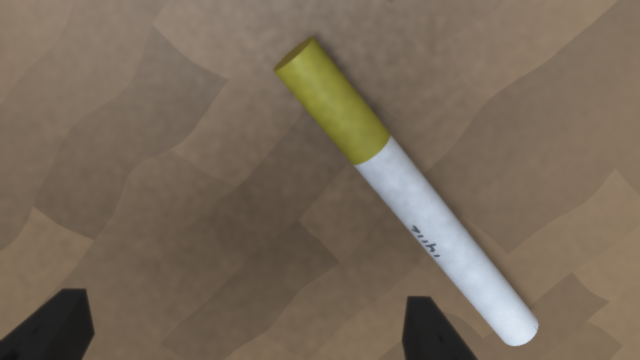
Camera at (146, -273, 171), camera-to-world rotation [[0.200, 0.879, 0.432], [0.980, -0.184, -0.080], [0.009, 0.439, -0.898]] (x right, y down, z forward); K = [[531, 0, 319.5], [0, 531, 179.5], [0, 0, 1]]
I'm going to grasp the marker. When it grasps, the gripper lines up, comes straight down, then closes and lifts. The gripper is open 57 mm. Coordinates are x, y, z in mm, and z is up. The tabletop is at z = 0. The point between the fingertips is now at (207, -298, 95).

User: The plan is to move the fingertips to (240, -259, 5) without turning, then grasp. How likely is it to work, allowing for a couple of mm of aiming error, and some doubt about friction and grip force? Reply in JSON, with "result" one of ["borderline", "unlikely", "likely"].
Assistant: {"result": "likely"}
